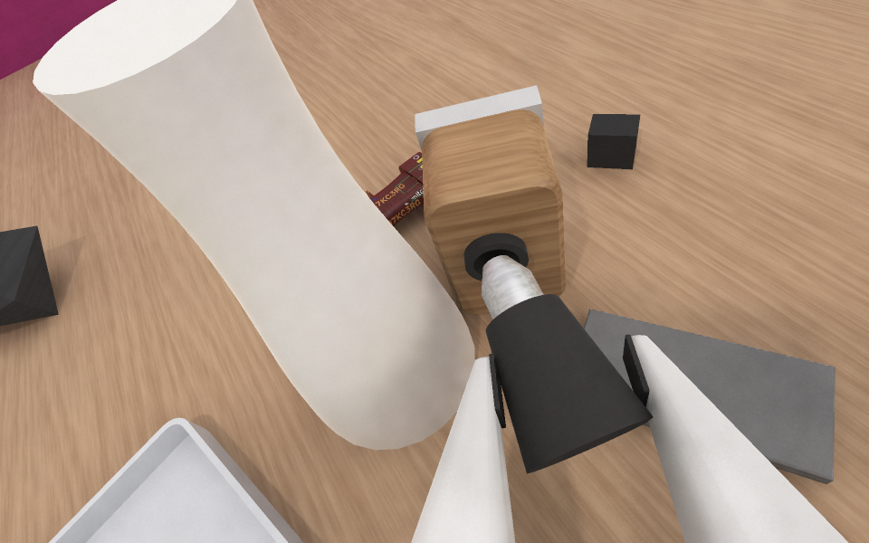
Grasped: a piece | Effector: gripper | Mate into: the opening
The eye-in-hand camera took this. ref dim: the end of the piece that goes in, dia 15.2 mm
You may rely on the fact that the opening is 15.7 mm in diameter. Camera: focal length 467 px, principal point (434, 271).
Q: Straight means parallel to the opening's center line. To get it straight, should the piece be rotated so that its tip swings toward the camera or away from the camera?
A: Away from the camera
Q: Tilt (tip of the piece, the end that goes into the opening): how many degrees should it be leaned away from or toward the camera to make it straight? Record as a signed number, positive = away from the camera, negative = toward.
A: 10°
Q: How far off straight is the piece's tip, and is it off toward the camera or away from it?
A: 10°, toward the camera
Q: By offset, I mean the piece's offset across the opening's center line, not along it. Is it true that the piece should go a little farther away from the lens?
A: Yes
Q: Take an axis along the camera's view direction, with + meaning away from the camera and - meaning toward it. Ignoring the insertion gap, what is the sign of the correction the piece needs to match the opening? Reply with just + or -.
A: +
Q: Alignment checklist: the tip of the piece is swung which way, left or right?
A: left
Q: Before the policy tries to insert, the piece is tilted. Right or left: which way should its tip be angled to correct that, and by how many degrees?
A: Right, 17 degrees
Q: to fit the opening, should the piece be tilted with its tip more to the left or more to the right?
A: right
